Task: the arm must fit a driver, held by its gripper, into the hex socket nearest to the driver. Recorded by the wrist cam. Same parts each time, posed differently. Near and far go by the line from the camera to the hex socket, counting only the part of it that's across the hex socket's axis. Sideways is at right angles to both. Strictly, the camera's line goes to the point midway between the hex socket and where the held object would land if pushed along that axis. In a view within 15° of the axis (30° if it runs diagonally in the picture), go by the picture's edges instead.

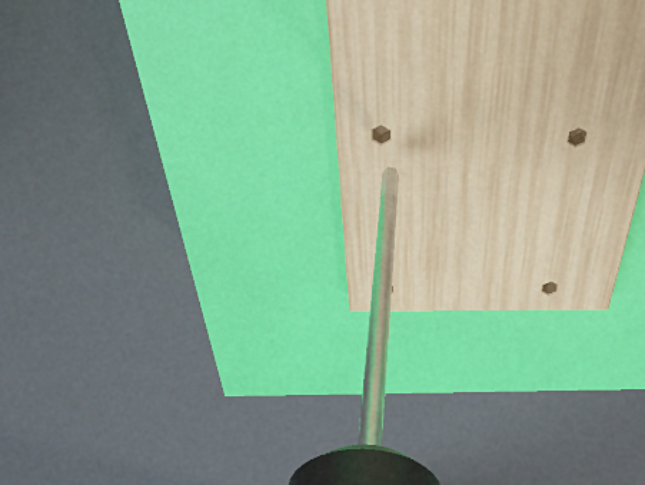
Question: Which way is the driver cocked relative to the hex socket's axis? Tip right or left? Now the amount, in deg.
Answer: 3 deg right

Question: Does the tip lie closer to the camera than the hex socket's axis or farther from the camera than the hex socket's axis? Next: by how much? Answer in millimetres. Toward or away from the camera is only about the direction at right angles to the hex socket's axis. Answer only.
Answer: 3.3 mm farther

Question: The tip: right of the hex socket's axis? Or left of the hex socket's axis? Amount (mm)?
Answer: 1.9 mm right

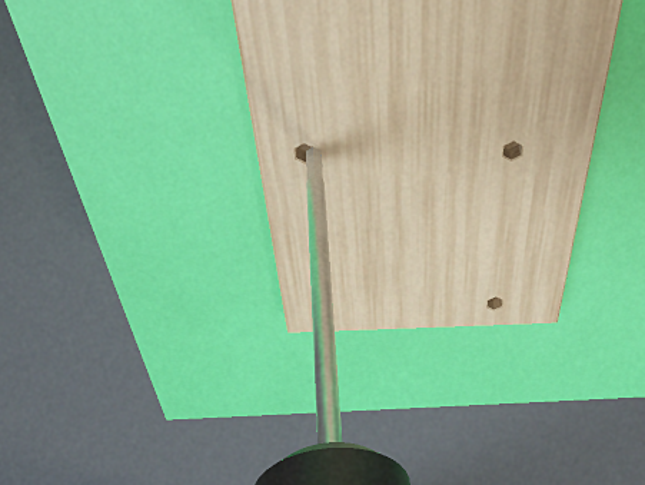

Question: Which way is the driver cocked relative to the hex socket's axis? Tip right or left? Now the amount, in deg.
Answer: 3 deg left

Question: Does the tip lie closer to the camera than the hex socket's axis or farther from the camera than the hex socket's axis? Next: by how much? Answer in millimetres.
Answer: 0.3 mm closer

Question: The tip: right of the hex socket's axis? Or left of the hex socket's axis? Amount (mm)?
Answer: 1.6 mm right

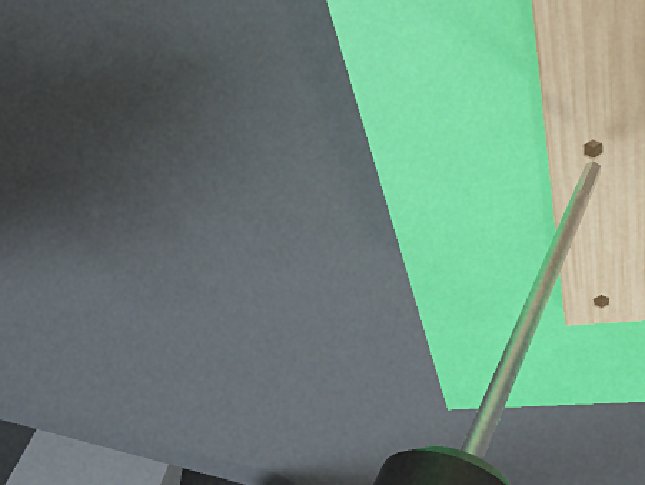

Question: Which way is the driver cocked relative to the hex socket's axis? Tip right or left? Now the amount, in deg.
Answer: 15 deg right

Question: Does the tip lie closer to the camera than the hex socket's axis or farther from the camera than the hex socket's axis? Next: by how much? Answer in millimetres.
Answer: 2.0 mm closer

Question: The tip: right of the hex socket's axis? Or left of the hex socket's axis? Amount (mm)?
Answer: 0.1 mm left

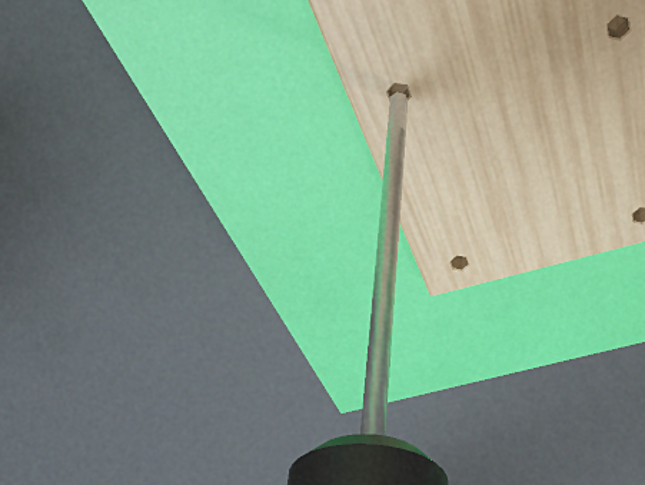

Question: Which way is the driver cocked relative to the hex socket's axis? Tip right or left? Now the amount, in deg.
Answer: 4 deg right

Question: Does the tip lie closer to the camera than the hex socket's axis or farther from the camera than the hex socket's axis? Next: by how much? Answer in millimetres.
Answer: 0.2 mm farther

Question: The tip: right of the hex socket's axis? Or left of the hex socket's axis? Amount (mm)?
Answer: 0.0 mm

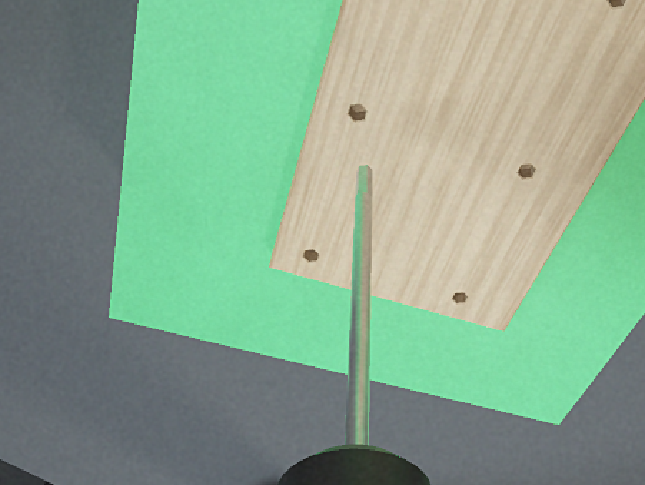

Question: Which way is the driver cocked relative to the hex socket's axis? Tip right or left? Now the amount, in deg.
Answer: 2 deg left

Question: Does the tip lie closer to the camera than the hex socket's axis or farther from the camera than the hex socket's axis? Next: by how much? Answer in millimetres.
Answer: 0.6 mm farther

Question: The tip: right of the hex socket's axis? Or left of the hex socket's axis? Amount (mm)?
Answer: 2.7 mm right

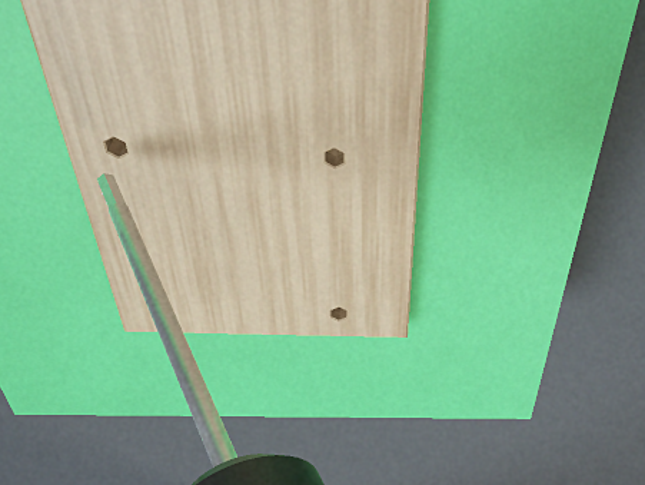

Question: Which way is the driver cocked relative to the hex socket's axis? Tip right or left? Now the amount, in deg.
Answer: 22 deg left

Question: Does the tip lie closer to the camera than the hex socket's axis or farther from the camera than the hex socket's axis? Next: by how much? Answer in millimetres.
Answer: 1.0 mm farther

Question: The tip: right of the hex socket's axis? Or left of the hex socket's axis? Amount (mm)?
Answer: 0.7 mm right
